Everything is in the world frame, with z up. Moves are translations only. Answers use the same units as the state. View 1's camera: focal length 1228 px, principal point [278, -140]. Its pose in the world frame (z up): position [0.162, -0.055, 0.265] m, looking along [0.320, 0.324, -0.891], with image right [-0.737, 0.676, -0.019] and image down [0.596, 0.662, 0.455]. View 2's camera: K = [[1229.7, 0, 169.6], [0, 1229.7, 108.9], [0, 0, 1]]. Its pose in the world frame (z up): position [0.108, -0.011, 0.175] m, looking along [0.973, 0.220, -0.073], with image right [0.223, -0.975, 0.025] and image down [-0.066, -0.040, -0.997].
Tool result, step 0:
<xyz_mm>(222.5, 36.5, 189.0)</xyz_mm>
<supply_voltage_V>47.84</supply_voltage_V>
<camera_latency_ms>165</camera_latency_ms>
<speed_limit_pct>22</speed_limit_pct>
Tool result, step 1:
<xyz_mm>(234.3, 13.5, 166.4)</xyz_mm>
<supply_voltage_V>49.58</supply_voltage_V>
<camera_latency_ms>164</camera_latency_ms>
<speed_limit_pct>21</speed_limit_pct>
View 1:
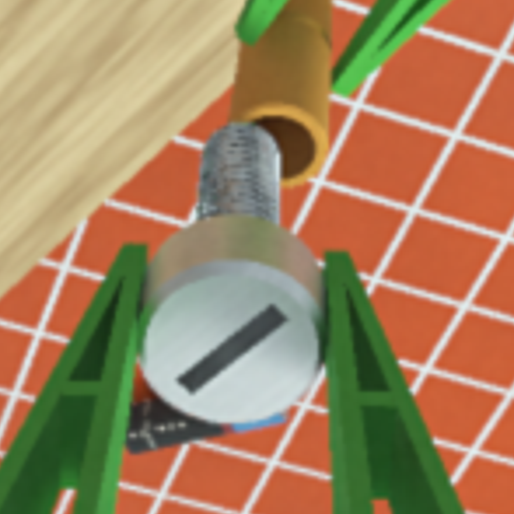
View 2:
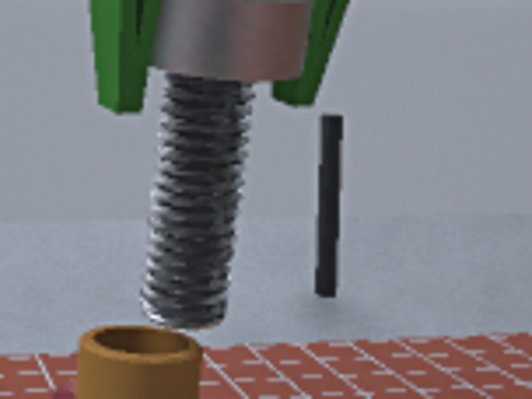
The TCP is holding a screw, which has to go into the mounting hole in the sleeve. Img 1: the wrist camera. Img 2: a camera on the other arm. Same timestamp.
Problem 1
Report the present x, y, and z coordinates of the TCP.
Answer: (234.3, 13.5, 166.4)

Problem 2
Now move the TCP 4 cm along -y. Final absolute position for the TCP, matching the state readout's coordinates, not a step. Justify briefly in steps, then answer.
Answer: Now at (234.3, 13.5, 166.4)
Move by (0.0, -40.0, 0.0)
x: 234.3 + 0.0 = 234.3
y: 13.5 - 40.0 = -26.5
z: 166.4 + 0.0 = 166.4
Answer: (234.3, -26.5, 166.4)

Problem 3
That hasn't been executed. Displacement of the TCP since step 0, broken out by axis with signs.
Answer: (11.8, -23.0, -22.6)

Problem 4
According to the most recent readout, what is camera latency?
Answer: 164 ms
